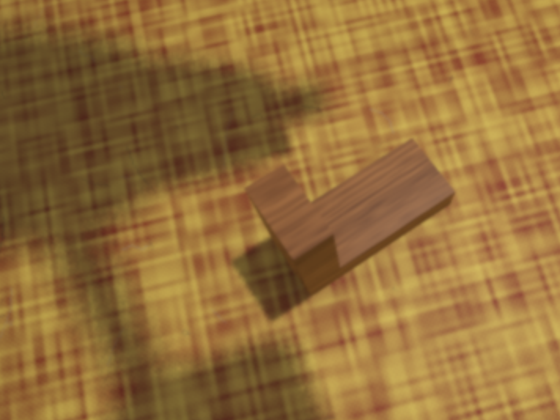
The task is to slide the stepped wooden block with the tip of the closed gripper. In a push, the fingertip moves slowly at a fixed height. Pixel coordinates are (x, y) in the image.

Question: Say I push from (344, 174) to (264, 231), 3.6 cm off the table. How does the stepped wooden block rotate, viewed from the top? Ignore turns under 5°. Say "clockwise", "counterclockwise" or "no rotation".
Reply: counterclockwise

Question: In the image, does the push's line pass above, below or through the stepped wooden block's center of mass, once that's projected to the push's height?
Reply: Above it
